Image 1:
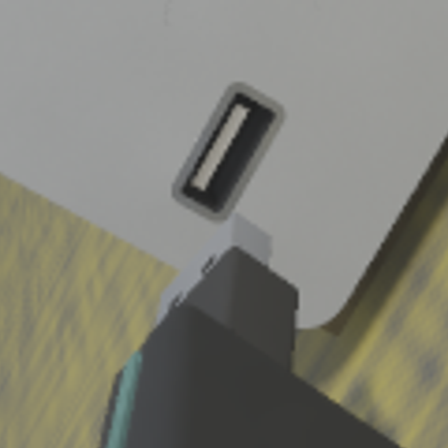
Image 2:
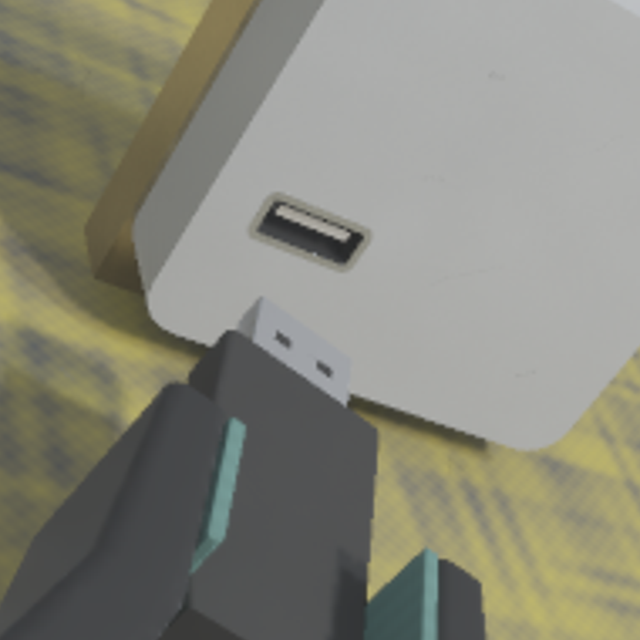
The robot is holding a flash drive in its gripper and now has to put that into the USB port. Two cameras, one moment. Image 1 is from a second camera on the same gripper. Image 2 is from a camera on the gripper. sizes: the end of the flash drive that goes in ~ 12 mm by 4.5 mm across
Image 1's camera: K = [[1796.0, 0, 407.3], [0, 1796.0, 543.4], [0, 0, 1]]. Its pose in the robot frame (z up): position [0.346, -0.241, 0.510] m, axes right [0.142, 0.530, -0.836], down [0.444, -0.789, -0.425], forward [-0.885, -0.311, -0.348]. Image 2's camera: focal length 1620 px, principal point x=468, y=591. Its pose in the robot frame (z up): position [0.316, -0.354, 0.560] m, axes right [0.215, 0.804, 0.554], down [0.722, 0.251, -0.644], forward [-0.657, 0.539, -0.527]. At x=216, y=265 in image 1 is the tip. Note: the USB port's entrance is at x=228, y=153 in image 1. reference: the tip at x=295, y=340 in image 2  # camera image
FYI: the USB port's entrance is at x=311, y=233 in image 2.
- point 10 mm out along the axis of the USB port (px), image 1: x=236, y=173
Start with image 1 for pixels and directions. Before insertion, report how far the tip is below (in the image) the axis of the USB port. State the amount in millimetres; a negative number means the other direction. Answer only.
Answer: 6
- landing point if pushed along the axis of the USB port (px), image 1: x=200, y=211
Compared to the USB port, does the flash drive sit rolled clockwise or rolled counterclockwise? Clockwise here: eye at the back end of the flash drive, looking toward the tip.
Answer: clockwise
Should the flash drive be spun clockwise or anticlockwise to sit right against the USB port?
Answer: anticlockwise
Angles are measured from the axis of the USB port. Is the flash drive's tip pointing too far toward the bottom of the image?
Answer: No
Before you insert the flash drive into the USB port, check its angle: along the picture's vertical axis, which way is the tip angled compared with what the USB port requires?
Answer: Up
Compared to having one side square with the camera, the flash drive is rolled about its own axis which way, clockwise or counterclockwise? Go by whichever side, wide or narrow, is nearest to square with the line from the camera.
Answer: clockwise
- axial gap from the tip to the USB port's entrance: 22 mm
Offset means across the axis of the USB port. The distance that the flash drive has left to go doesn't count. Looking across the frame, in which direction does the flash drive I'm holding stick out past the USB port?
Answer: To the left.
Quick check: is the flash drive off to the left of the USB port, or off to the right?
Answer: It's off to the left.
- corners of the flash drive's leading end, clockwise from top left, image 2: x=262, y=293, x=353, y=358, x=327, y=386, x=236, y=322
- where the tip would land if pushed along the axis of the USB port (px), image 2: x=258, y=216
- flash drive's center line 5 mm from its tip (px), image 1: x=211, y=293
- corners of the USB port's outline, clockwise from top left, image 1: x=237, y=89, x=277, y=113, x=219, y=215, x=178, y=192
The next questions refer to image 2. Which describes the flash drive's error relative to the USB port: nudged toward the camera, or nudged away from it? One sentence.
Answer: It's nudged toward the camera.
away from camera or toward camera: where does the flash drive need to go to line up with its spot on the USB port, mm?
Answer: away from camera, 4 mm
